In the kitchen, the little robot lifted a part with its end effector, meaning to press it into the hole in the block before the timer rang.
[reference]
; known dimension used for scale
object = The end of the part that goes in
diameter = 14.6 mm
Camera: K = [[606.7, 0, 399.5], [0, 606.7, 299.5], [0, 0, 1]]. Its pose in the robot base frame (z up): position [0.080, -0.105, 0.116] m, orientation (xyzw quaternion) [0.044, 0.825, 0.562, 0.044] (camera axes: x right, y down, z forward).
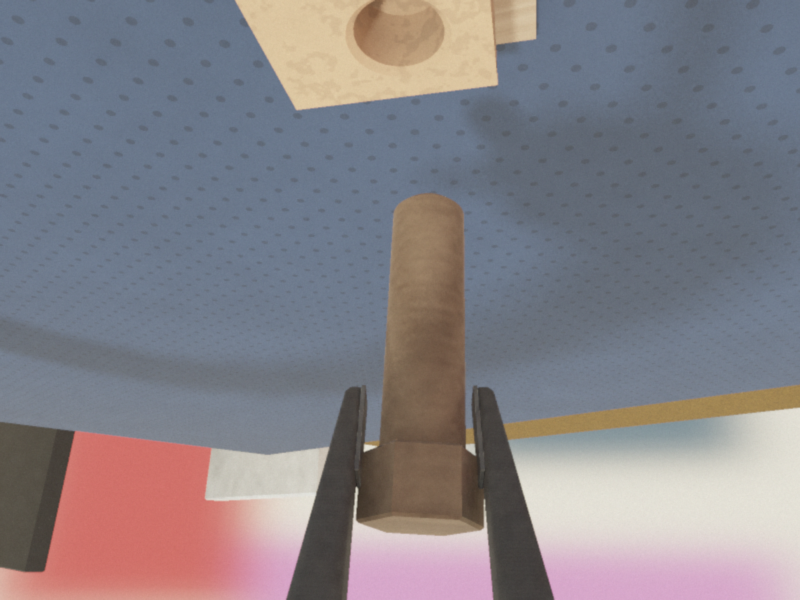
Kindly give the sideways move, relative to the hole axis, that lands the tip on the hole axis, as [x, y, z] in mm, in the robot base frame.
[4.8, -18.2, 0.0]

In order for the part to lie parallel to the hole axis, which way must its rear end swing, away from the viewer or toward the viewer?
Away

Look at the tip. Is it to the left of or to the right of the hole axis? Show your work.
Tip at [428, 210], hole at [398, 39]
Gap along the axis ≈ 28.7 mm
Pushed straight in, it lands at [429, 98]
Its miss has a component of 31.9 px to the right
Scale that way ≈ 4.71 px/mm
Offset = 31.9 / 4.71 = 6.8 mm
Answer: Right

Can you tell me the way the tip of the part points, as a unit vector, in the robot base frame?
[0.00, 0.13, -0.99]

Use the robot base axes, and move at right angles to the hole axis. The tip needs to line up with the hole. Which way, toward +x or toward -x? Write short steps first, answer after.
Move to the right ≈ -6.8 mm, along [-0.99, 0.11, 0.00]
Move away from the viewer ≈ -17.5 mm, along [0.11, 0.99, 0.00]
x: -6.8 × -0.99 + -17.5 × 0.11 = 4.8 mm
Answer: +x

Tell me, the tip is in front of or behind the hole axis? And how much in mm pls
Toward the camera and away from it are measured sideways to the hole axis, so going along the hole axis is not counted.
Behind, 17.5 mm

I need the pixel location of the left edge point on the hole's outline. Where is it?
[352, 38]

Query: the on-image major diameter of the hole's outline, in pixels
92 px

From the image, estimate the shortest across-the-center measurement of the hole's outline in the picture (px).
70 px

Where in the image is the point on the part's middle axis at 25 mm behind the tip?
[425, 316]

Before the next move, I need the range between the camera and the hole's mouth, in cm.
13.1 cm

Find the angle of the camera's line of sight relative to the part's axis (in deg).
53 degrees

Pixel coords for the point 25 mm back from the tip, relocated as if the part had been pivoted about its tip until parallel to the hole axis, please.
[427, 323]
